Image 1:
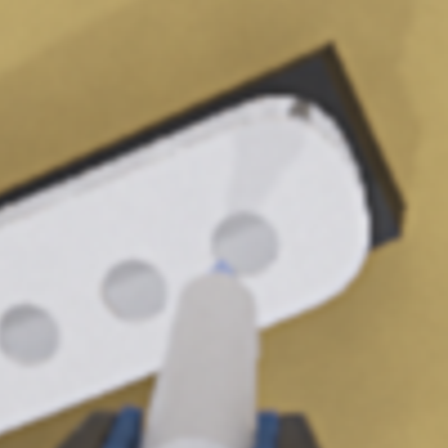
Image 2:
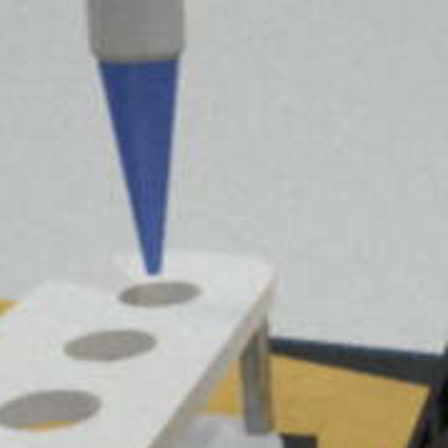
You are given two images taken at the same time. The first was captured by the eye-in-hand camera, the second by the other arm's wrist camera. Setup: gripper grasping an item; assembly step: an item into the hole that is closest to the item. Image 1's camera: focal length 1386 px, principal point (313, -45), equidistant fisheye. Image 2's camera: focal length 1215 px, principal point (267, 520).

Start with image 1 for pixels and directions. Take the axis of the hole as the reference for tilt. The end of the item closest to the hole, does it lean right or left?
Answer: It leans left.
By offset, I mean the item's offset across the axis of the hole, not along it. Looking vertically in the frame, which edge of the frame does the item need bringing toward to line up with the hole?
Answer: The top edge
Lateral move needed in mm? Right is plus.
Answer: 3.8 mm
